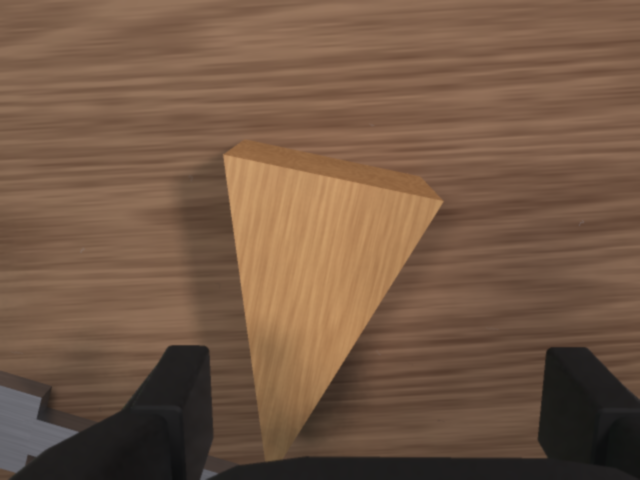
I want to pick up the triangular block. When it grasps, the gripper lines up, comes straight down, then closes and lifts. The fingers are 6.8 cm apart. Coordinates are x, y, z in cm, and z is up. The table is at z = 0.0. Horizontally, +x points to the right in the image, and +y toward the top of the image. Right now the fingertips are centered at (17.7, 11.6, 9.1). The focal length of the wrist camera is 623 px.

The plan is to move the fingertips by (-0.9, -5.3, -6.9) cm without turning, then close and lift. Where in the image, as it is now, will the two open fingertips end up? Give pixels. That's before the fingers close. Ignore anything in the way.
(228, 436) and (431, 437)

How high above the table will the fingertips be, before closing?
2.1 cm

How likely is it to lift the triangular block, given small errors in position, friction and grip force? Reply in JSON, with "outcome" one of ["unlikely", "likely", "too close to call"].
{"outcome": "likely"}
